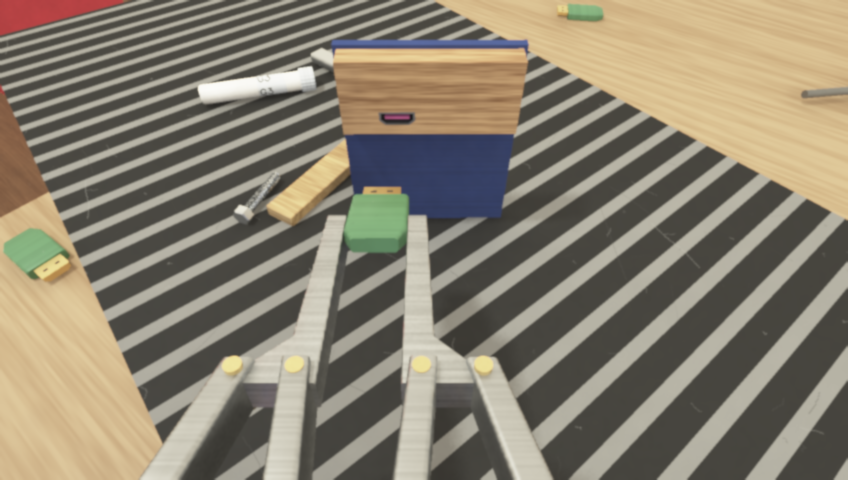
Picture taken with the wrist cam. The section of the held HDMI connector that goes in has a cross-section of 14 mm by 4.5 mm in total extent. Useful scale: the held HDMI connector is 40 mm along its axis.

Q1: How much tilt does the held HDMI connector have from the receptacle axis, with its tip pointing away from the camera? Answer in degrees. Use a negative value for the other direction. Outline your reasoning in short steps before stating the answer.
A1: Tip at (382, 192)
30 mm back along its center line: (376, 229)
If it were straight, that would be at (378, 251)
The difference has a component of 18.4 px toward the camera
At about 1.93 px/mm, that's 18.4 / 1.93 = 9.5 mm
Its tail end leans asin(9.5 / 30) = 18° that way, so its tip points away from the camera
Answer: +18
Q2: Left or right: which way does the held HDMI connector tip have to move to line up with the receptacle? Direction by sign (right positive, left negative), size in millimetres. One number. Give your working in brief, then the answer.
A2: Tip at (382, 192), receptacle at (397, 118)
Gap along the axis ≈ 48.6 mm
Pushed straight in, it lands at (388, 118)
Its miss has a component of 8.5 px left
Scale that way ≈ 2.23 px/mm
Offset = 8.5 / 2.23 = 3.8 mm
Answer: +3.8
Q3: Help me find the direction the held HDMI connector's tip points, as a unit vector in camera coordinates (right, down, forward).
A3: [-0.01, -0.51, 0.86]
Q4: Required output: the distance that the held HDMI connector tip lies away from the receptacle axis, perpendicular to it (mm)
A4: 3.8
